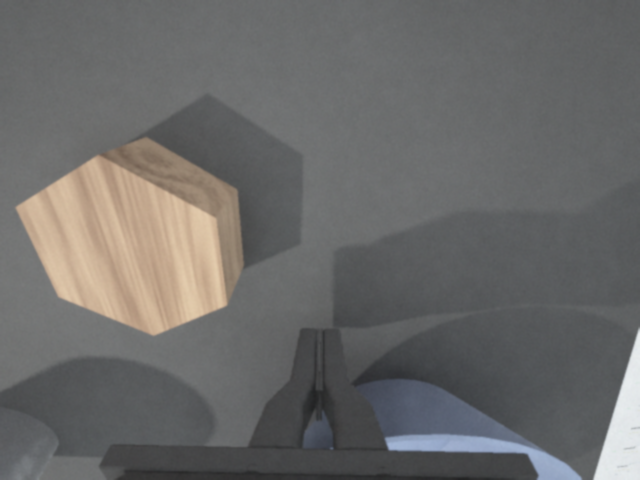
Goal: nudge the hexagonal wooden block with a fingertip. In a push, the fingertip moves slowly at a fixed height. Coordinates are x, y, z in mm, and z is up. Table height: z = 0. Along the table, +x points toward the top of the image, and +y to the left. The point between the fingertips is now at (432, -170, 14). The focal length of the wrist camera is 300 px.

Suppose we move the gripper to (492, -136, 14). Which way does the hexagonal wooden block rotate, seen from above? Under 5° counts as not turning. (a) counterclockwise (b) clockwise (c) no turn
a

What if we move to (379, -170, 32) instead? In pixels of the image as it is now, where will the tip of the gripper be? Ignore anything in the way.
(319, 456)

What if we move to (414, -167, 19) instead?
(312, 381)

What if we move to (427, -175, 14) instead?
(332, 351)
